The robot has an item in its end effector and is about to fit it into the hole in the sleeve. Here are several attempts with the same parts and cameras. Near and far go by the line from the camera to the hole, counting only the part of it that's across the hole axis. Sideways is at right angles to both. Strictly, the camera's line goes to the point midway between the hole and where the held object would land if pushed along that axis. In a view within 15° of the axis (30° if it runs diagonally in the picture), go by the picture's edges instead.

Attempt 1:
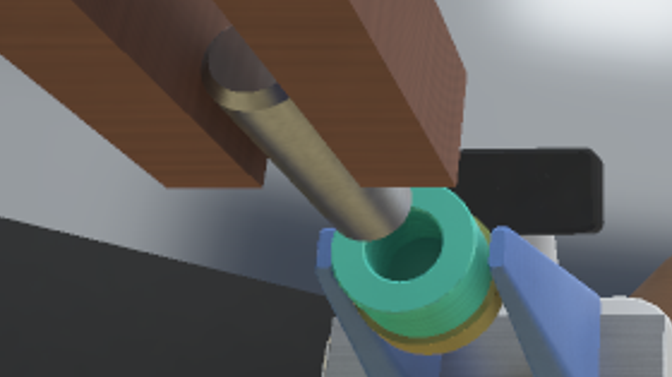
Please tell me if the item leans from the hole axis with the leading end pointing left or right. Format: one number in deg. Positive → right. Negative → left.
0

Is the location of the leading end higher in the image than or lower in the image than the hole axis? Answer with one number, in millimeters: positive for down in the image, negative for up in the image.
0

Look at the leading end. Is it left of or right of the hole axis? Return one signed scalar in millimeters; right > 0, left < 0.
0
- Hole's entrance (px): (403, 244)

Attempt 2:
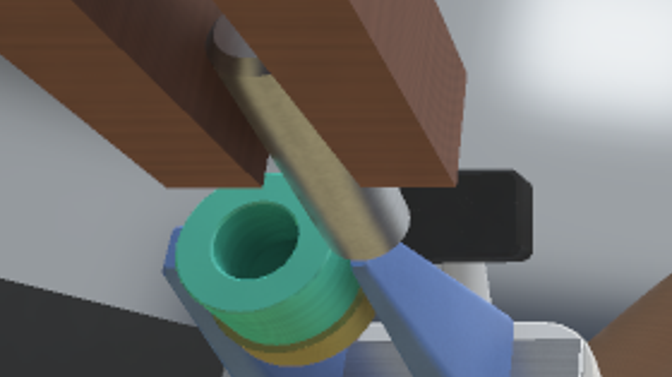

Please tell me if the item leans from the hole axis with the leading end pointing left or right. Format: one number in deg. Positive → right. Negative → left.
-4

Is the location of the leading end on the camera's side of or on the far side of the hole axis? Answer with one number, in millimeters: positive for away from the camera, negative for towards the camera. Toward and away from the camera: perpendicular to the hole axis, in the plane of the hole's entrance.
-15

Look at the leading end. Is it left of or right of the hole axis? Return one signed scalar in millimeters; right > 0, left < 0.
15
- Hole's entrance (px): (254, 240)

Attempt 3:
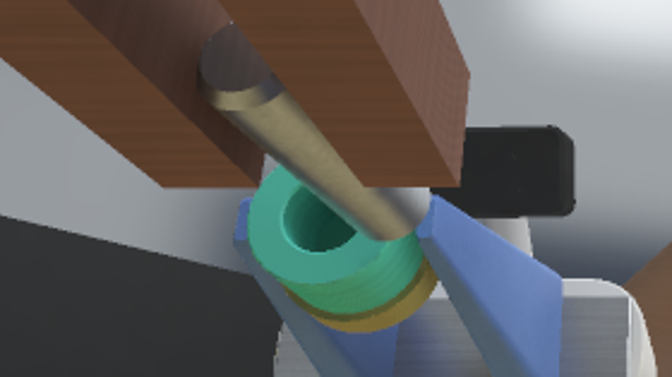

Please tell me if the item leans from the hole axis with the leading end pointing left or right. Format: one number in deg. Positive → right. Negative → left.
5

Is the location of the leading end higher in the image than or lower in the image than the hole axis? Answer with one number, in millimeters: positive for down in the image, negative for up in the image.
1

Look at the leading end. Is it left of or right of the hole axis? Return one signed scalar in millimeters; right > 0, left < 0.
14
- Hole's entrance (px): (323, 213)

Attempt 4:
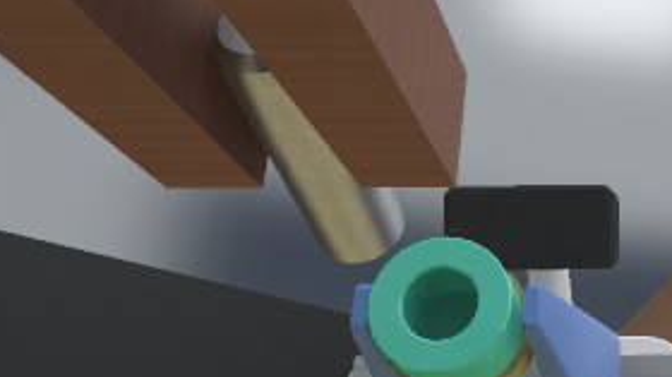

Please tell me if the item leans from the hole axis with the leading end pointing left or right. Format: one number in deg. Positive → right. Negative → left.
0

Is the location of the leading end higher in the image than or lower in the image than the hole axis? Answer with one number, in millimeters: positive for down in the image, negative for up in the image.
-4

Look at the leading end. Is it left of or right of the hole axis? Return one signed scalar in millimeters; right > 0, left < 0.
-7
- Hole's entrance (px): (439, 303)

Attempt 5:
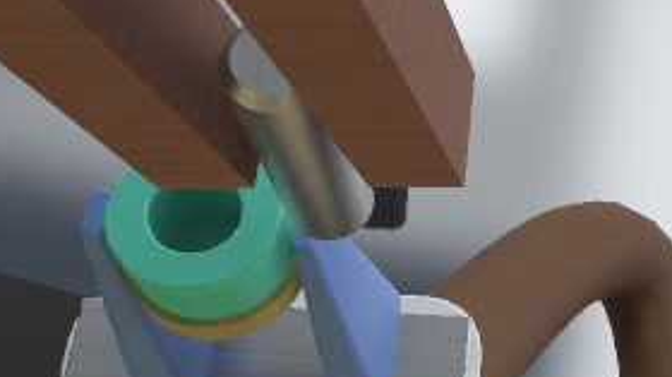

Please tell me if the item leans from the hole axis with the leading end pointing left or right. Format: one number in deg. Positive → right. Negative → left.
2

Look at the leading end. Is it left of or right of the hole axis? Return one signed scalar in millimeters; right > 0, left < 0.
20
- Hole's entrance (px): (194, 212)

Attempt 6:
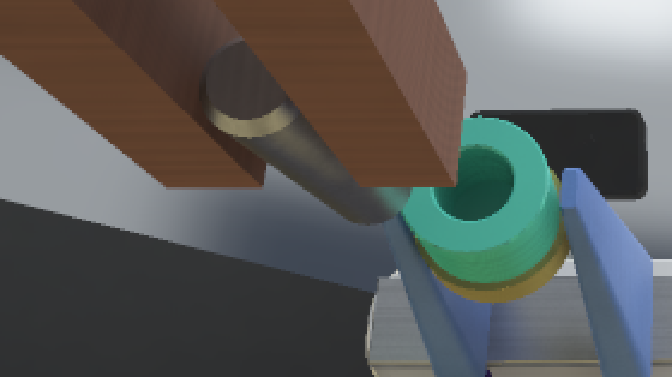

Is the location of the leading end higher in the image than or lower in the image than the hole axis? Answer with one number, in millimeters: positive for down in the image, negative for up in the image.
4

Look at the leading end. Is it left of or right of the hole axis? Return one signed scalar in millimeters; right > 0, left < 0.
-15
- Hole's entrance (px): (473, 182)

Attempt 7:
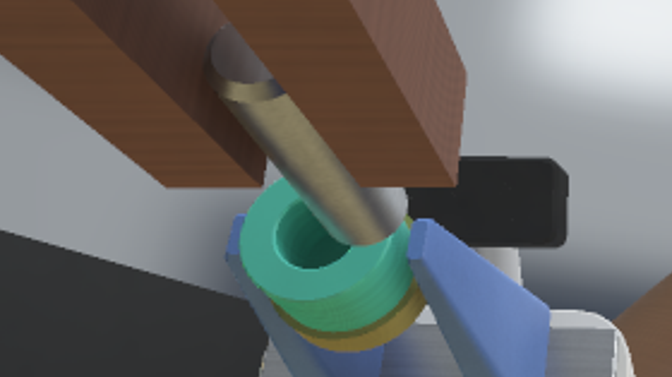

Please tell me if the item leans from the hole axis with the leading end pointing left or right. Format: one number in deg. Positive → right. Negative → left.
-1

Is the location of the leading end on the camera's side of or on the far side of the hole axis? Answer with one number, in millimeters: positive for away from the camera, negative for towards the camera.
-8

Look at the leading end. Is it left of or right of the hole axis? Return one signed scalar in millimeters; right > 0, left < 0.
9
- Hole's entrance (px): (316, 230)

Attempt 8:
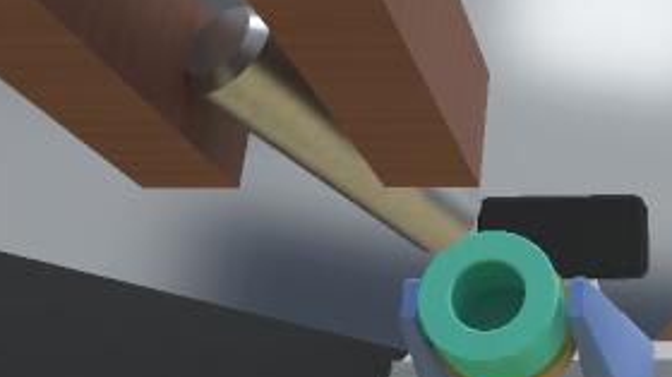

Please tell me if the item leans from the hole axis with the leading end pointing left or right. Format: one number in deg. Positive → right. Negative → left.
17

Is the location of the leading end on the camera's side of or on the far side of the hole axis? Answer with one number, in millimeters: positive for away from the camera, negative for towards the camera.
2

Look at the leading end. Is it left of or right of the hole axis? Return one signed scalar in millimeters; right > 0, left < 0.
1
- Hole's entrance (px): (487, 294)
